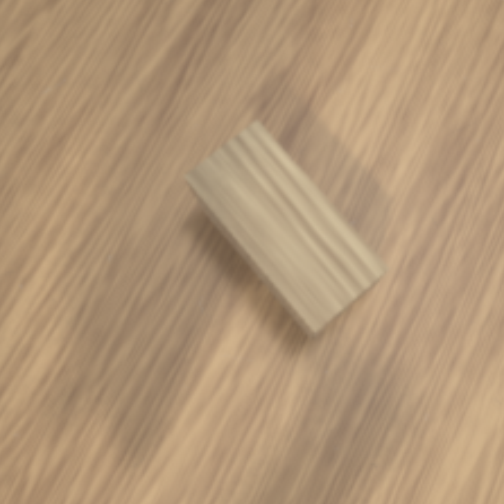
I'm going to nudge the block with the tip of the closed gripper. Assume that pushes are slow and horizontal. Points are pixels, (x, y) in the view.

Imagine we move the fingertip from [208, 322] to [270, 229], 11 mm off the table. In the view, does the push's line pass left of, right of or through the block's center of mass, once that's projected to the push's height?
Left of it

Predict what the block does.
It slides, and turns clockwise by about 15° (seen from above).
